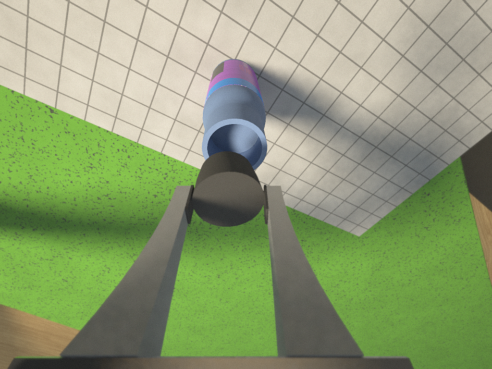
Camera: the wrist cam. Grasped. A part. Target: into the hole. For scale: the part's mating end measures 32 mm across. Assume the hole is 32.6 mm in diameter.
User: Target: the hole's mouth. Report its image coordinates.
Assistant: [234, 149]

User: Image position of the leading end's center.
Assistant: [226, 174]

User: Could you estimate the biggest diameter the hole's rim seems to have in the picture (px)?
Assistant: 55 px

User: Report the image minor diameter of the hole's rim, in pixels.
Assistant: 48 px

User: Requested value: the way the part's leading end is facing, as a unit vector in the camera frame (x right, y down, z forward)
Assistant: [-0.10, -0.60, 0.79]

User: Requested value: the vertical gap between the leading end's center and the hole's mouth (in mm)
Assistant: 19 mm

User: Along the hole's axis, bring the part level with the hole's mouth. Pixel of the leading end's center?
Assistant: [227, 155]

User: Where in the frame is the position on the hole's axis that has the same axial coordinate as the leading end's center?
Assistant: [235, 167]

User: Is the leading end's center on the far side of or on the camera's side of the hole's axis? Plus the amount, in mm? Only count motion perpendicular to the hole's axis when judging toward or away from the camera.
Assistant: Far side, 4 mm

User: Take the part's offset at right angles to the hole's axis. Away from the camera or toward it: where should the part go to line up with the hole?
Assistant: Toward it

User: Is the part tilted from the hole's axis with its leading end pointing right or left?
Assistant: Left

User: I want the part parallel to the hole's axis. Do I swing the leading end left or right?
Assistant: Right

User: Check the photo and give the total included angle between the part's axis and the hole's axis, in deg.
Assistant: 4 deg
